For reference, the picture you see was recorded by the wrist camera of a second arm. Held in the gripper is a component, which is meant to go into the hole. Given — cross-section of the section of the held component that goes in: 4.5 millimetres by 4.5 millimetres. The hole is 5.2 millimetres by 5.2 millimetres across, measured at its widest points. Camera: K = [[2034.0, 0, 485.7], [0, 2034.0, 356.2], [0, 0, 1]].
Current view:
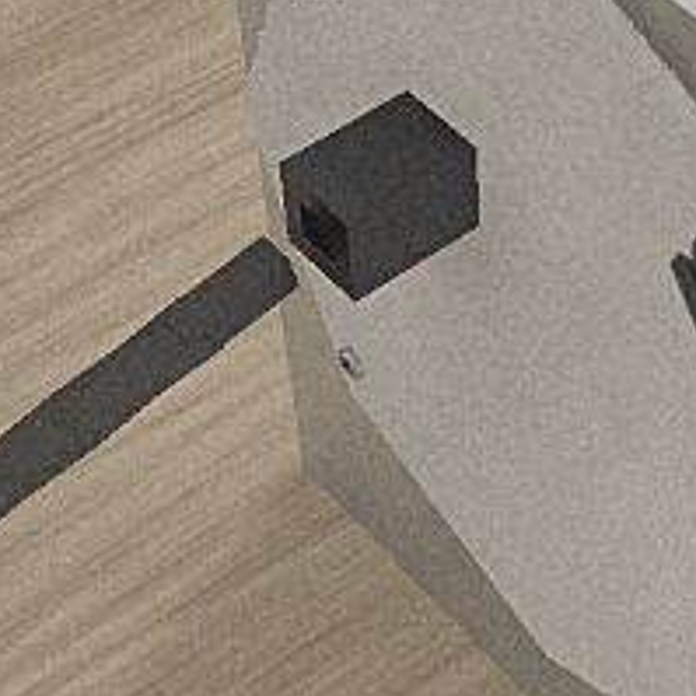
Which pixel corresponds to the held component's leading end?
(281, 260)
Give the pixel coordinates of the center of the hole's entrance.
(316, 233)
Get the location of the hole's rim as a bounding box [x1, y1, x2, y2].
[298, 200, 334, 266]
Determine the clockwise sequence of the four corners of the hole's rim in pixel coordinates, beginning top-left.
(298, 200), (330, 229), (334, 266), (303, 237)
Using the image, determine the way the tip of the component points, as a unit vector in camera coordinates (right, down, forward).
[0.75, -0.61, 0.26]
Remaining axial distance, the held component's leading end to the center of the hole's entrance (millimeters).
2.5 mm
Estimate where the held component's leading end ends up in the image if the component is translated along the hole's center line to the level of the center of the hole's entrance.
(301, 248)
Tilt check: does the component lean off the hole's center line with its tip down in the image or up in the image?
Up
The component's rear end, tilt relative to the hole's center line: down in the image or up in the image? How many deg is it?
Down, 7°
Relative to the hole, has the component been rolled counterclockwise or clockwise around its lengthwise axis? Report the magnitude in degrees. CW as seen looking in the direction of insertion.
Can't tell exactly from this view: probably between 17° clockwise and 19° counterclockwise. I'd look again from closer, or from another side.
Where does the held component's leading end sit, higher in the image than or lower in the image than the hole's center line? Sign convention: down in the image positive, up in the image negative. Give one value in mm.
0.5
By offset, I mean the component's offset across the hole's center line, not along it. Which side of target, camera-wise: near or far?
Far.
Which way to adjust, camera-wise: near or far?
Near.
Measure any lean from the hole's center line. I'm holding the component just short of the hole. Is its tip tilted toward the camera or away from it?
Toward the camera.
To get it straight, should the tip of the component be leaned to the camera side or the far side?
Lean it 8° to the far side.
